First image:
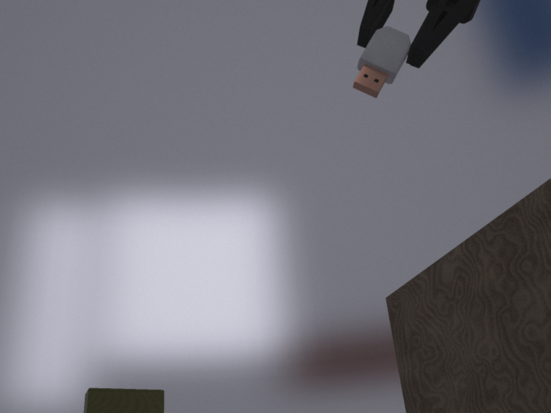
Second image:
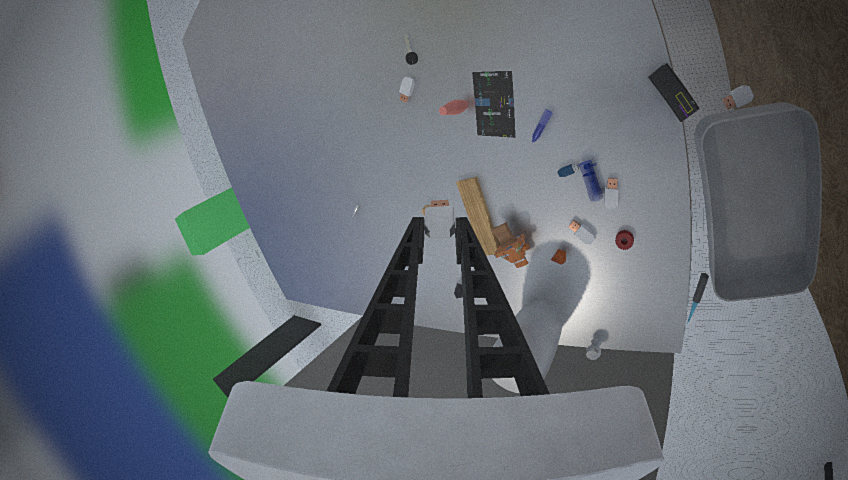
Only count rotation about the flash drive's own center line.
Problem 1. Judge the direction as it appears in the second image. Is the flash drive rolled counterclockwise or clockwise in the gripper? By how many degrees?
5 degrees counterclockwise
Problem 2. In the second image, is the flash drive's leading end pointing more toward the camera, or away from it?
away
